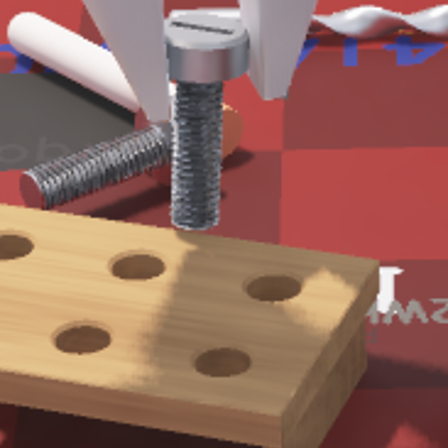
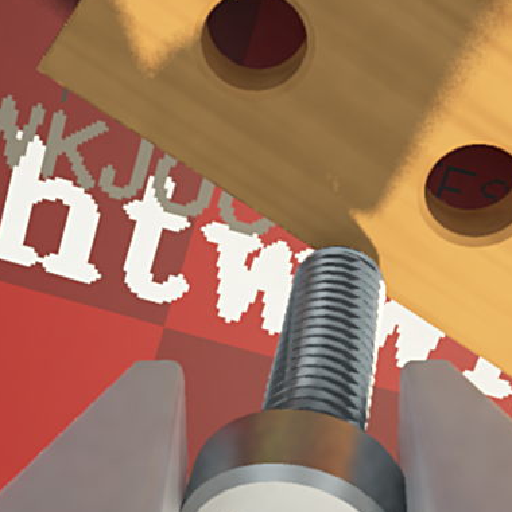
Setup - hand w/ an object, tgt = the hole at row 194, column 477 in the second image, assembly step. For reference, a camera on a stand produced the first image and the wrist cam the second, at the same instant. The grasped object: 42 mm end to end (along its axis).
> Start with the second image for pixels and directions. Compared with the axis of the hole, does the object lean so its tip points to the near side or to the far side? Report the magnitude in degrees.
near side, 4°

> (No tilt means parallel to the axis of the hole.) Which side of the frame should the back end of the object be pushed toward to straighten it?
Right

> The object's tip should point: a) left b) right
a

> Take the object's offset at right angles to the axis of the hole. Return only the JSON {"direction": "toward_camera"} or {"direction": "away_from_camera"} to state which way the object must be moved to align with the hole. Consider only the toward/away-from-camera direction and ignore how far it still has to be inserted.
{"direction": "toward_camera"}

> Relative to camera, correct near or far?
Near
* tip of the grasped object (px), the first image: [194, 222]
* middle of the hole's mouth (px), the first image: [138, 264]
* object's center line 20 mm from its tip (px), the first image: [197, 129]
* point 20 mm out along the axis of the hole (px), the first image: [132, 175]
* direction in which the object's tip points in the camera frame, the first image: [-0.05, 0.93, 0.37]
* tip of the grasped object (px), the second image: [339, 282]
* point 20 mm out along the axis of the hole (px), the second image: [497, 287]
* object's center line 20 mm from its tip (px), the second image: [318, 398]
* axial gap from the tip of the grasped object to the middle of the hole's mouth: 1.8 mm
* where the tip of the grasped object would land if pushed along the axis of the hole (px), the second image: [339, 274]
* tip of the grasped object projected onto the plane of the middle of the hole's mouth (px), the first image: [194, 229]

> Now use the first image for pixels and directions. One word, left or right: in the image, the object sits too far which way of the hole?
right

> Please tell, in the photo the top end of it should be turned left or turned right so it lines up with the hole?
left

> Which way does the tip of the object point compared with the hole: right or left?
Left

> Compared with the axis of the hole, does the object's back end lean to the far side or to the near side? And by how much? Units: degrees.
far side, 6°

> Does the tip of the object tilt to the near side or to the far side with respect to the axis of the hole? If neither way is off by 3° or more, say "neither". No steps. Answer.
near side
